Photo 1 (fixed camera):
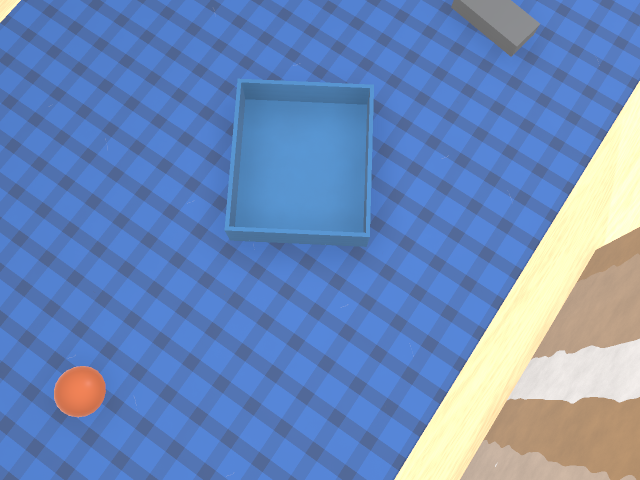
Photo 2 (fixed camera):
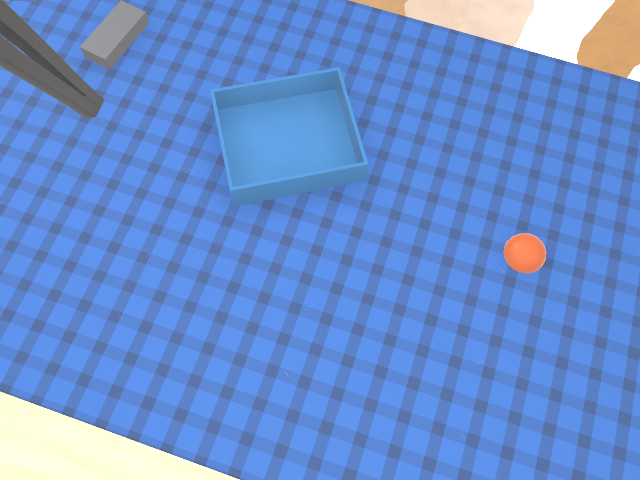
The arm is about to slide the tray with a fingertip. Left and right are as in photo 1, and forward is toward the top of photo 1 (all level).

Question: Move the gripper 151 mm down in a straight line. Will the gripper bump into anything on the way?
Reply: Yes
